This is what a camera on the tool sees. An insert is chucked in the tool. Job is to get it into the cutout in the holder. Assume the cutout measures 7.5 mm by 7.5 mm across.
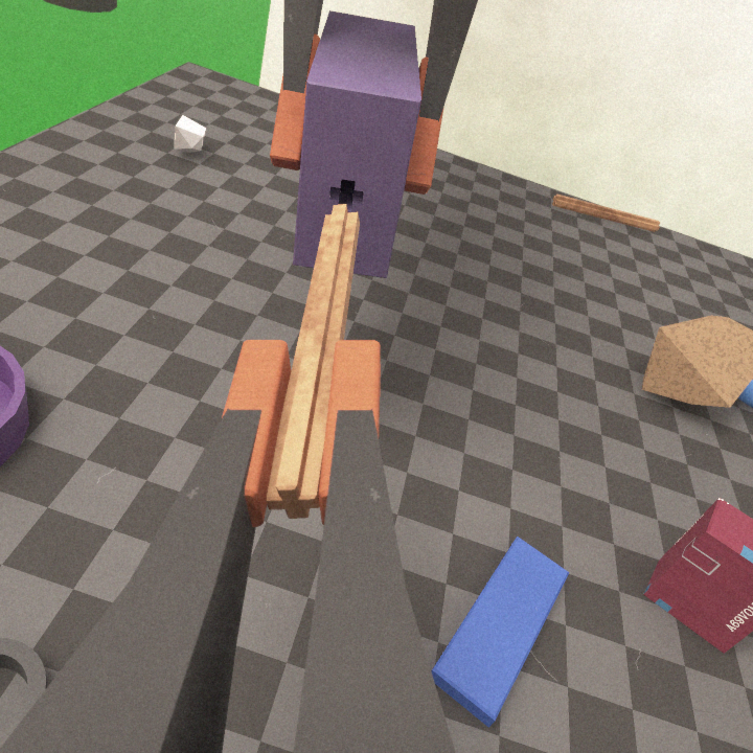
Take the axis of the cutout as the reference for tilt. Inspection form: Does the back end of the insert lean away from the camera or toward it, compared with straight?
The back end leans 1.5° away from the camera.

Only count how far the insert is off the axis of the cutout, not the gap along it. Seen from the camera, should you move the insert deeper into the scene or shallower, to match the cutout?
Shallower

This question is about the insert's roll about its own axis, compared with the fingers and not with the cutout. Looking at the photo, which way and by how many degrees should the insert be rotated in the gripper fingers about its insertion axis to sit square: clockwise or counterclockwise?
clockwise, 6.9°

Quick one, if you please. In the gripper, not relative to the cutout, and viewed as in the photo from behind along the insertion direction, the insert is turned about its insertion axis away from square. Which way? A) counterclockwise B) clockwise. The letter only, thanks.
A

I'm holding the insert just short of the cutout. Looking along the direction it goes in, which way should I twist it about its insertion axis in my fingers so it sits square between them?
Clockwise

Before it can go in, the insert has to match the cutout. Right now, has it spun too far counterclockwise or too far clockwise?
counterclockwise

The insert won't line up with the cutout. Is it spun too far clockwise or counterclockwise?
It's spun 16.4° too far counterclockwise.

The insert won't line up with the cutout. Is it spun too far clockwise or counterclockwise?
It's spun 16.4° too far counterclockwise.
